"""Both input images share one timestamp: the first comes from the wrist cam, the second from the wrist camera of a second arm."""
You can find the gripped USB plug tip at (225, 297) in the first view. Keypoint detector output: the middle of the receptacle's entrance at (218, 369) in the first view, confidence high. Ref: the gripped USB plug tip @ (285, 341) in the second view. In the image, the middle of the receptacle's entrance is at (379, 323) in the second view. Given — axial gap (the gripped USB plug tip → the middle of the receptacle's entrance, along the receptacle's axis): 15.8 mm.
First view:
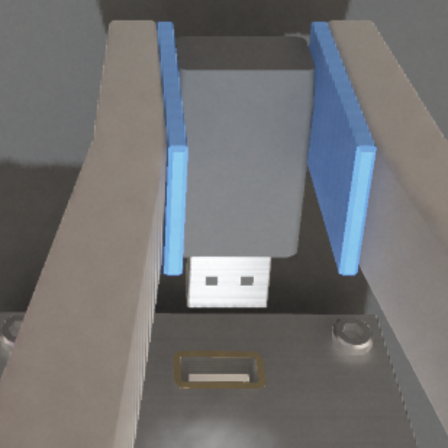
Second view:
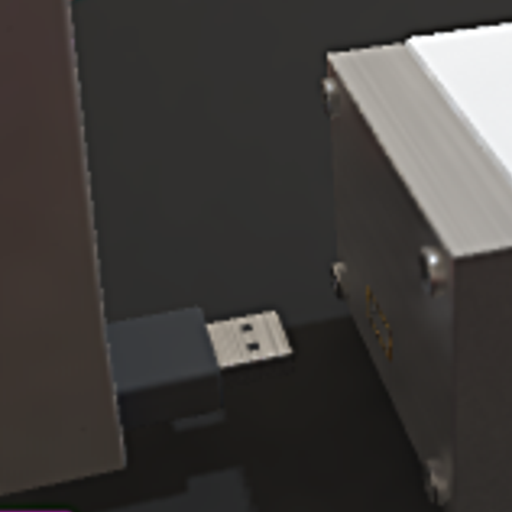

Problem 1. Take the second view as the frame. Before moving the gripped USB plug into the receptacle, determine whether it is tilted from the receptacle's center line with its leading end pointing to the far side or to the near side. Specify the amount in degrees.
0°
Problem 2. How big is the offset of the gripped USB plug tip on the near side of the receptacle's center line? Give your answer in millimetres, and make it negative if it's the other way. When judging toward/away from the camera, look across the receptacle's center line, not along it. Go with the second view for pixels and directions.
-0.1
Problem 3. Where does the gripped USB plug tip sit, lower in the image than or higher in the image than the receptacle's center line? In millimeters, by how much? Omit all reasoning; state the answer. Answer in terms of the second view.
0.0 mm
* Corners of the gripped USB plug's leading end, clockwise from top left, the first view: (185, 285), (262, 285), (266, 308), (187, 308)
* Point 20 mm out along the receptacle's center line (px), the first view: (226, 277)
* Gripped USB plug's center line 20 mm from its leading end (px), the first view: (233, 195)
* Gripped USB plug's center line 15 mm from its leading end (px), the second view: (193, 360)
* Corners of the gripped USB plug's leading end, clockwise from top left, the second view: (276, 310), (293, 351), (294, 374), (278, 332)
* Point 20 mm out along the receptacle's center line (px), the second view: (260, 346)
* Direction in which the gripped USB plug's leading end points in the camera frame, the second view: [0.96, -0.17, 0.24]
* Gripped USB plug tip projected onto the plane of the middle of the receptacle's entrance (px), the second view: (378, 323)
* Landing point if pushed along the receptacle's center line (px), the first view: (219, 369)
